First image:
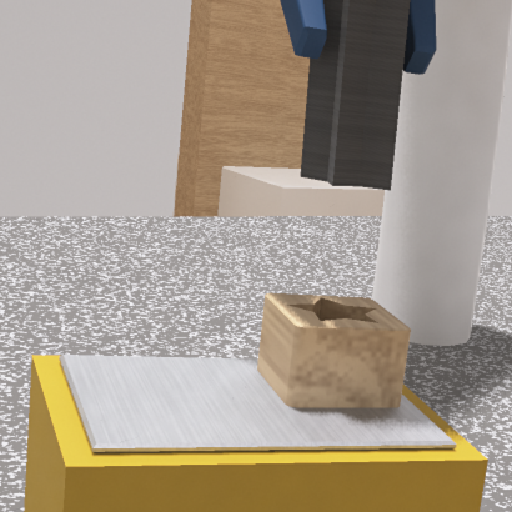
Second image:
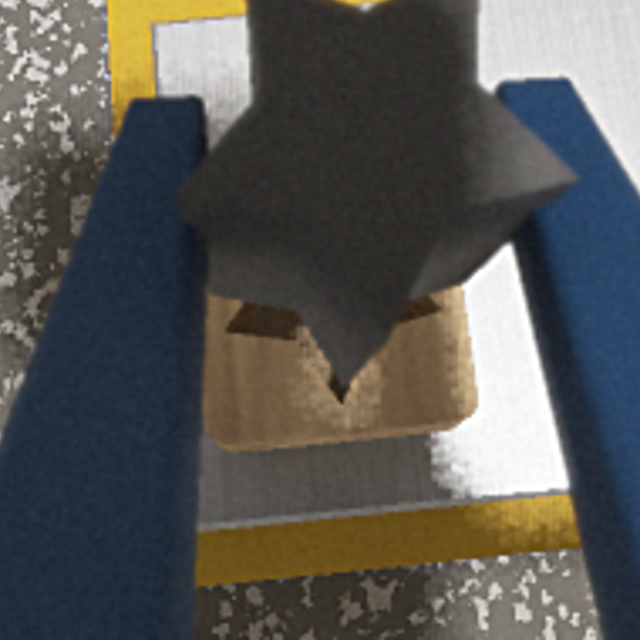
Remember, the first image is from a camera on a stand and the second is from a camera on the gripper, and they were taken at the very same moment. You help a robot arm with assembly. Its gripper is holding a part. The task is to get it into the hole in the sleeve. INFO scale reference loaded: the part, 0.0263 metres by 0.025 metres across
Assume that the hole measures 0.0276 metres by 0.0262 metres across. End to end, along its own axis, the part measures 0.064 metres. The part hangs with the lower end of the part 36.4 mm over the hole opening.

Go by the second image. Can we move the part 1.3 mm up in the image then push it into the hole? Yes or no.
No. Turn the part 3° counterclockwise, as seen from its rear end. Then make that move, and slide it straight in.
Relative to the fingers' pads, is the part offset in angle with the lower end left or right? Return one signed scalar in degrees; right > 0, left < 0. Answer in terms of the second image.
-2
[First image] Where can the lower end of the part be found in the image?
(350, 182)
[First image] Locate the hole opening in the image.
(336, 310)
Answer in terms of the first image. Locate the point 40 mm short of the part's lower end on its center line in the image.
(364, 33)
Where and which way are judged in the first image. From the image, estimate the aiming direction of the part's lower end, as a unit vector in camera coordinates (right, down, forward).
[-0.12, 0.96, 0.25]
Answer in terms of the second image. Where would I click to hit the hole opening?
(329, 284)
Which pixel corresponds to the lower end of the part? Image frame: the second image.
(336, 247)
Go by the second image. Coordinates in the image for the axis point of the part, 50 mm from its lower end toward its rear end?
(361, 159)
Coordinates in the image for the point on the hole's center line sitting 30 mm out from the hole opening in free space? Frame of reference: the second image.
(332, 244)
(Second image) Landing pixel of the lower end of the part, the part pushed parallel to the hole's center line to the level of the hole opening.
(331, 294)
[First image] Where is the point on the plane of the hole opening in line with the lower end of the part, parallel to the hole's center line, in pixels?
(334, 309)
